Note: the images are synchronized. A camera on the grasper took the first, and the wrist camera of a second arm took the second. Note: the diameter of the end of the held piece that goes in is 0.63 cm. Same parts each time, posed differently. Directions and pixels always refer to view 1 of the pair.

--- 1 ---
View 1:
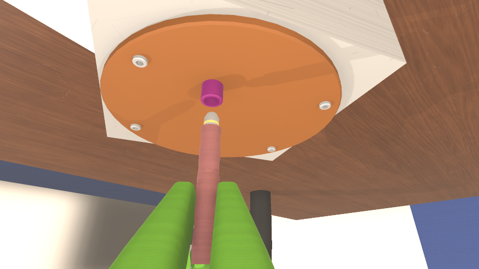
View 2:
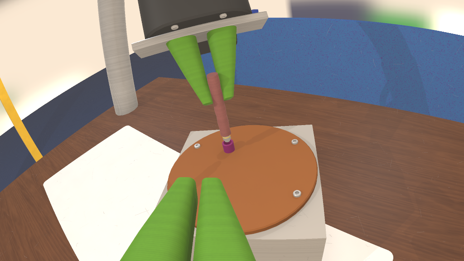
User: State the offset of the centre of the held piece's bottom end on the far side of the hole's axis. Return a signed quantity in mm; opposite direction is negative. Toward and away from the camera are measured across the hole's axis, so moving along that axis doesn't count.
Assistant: 3.6
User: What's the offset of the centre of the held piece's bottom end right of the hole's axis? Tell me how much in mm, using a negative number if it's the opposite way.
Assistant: 0.4
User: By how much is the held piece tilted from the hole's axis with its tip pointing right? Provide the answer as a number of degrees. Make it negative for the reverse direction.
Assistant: 0

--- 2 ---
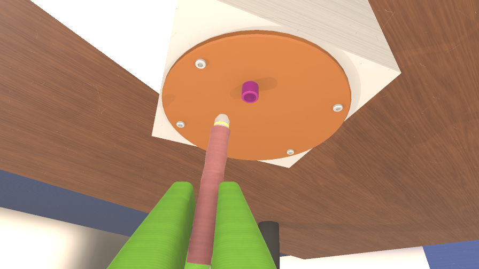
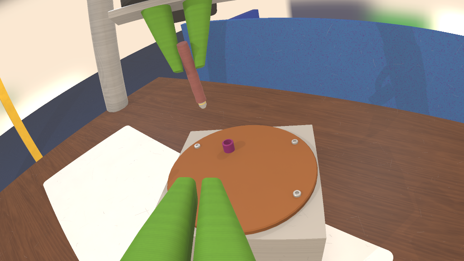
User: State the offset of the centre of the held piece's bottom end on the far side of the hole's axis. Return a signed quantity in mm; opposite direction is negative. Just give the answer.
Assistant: -16.6
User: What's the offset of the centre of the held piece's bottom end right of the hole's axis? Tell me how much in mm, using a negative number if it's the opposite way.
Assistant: -12.3
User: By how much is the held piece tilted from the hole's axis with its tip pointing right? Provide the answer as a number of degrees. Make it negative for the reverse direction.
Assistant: 3

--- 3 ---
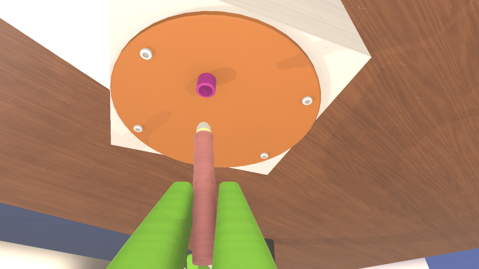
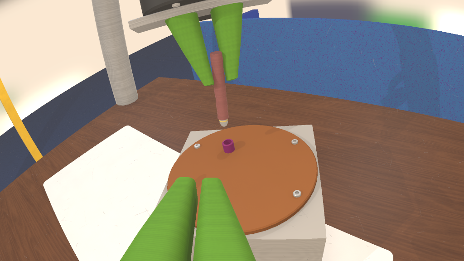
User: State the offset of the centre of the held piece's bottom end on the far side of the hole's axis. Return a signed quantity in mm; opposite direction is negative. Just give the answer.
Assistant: 3.3
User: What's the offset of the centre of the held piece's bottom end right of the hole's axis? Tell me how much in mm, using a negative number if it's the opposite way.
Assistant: 0.8
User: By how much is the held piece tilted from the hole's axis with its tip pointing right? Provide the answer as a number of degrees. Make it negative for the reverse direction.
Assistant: -5

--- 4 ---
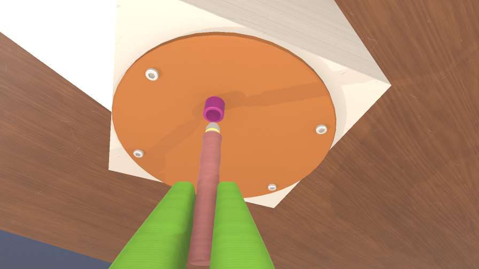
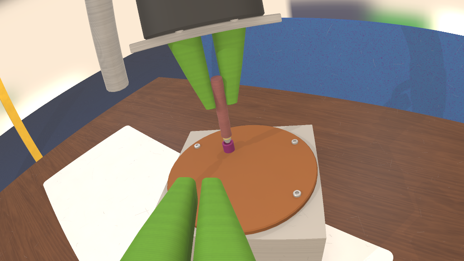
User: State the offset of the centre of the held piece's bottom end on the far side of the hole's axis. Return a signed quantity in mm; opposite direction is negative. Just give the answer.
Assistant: 3.1
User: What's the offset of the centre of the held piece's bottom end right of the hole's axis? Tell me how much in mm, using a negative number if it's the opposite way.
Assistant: 0.6
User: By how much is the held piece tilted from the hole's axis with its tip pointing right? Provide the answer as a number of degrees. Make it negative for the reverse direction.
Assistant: -3

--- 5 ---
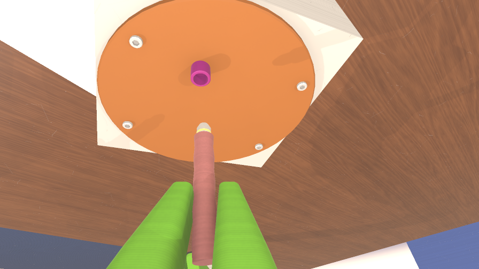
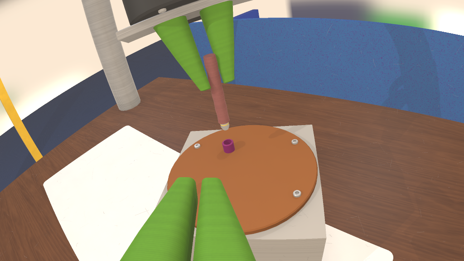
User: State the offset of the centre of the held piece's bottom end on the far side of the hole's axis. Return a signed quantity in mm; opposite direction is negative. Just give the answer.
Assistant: 10.3
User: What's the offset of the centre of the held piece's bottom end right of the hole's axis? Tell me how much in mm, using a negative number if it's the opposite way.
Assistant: 1.3
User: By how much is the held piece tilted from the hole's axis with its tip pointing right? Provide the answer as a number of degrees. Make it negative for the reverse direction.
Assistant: 0
